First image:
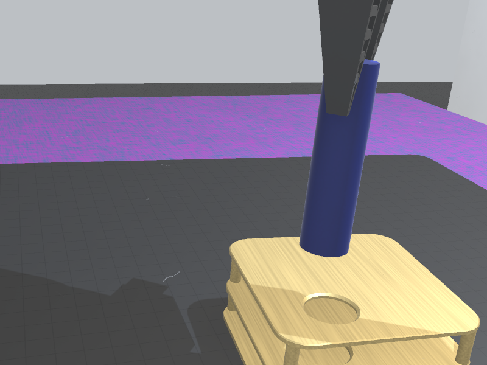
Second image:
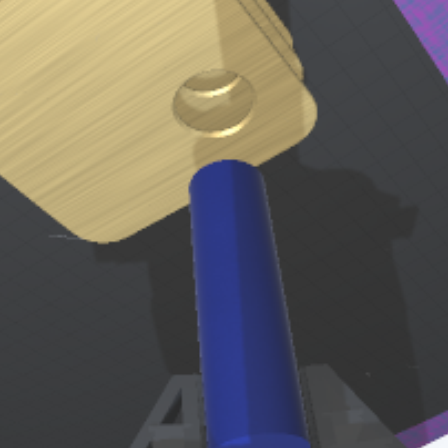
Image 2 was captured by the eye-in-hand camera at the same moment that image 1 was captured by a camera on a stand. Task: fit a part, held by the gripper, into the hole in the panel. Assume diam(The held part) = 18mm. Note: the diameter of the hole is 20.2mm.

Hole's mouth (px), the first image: [330, 307]
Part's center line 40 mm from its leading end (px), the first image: [340, 140]
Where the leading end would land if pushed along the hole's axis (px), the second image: [215, 122]
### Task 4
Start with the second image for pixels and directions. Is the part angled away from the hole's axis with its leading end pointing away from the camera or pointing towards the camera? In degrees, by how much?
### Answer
Away, 0.6°
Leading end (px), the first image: [323, 246]
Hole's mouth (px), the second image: [214, 105]
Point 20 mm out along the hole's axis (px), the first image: [338, 260]
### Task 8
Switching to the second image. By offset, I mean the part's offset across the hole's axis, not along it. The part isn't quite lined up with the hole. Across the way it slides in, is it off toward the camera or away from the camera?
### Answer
away
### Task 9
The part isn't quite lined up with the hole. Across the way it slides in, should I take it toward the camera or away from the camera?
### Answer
toward
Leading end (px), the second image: [226, 187]
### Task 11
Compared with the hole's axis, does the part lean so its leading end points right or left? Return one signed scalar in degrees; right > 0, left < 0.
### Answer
2.2
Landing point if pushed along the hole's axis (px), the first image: [315, 304]
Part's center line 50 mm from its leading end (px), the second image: [249, 371]
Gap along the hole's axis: 24.2 mm
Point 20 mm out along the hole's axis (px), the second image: [224, 157]
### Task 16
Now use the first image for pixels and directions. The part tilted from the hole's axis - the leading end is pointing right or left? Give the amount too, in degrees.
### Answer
Left, 0.5°
